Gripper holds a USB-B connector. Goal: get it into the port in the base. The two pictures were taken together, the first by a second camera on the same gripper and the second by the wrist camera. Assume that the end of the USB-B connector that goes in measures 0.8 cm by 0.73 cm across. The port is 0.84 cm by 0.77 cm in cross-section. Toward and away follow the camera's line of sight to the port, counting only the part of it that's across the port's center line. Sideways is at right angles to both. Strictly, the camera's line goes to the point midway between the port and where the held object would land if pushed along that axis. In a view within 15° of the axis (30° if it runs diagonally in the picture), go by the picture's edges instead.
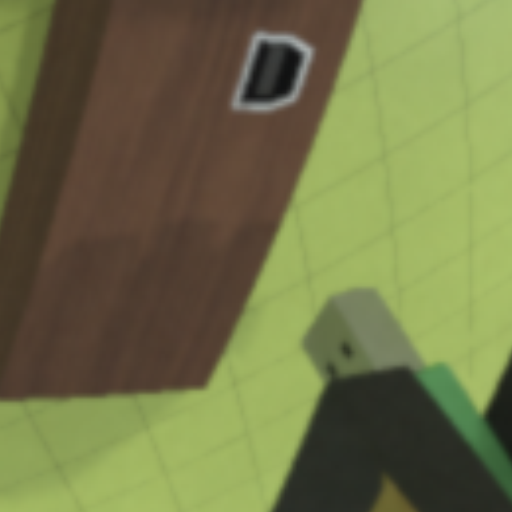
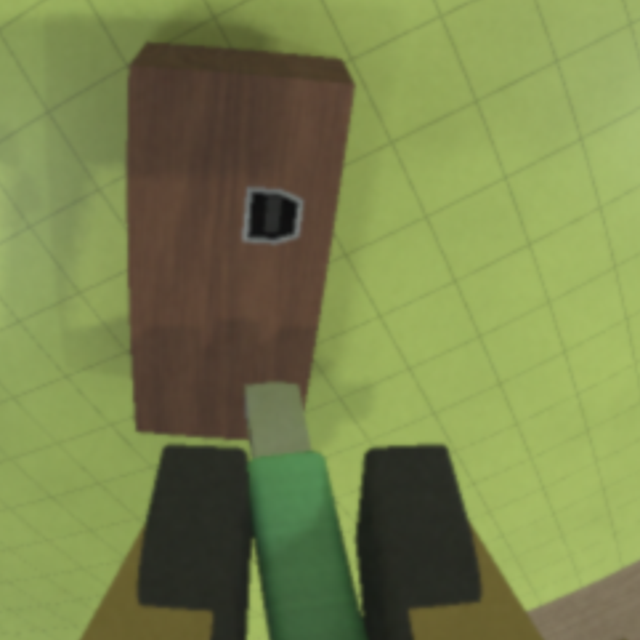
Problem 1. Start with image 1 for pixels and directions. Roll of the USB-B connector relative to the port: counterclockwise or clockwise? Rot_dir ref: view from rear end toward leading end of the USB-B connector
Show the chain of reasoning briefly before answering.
Across its leading end, its midline runs from [313, 318] to [363, 303]
Matched to the port, that would run from [315, 316] to [362, 305]
So it's rolled about 5° counterclockwise
Final answer: Counterclockwise
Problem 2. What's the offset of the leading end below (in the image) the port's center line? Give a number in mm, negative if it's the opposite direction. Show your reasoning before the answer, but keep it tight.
Leading end at [339, 310], port at [274, 73]
Gap along the axis ≈ 25.8 mm
Pushed straight in, it lands at [239, 179]
Its miss has a component of 97.1 px down in the image
Scale that way ≈ 8.14 px/mm
Offset = 97.1 / 8.14 = 11.9 mm
Final answer: 11.9
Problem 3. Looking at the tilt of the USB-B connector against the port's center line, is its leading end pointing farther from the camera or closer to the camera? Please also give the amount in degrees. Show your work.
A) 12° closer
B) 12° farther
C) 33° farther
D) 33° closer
Leading end at [339, 310]
10 mm back along its center line: [384, 384]
If it were straight, that would be at [385, 373]
The difference has a component of 9.9 px farther from the camera
At about 4.69 px/mm, that's 9.9 / 4.69 = 2.1 mm
Its rear end leans asin(2.1 / 10) = 12° that way, so its leading end points closer to the camera
Final answer: A
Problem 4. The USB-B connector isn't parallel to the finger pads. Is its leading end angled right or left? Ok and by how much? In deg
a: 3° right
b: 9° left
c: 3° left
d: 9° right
b
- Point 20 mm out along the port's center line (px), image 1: [362, 161]
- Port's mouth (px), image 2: [273, 216]
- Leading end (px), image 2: [271, 397]
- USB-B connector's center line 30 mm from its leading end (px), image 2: [308, 602]
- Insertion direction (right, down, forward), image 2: [-0.07, -0.39, 0.92]
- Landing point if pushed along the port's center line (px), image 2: [267, 293]
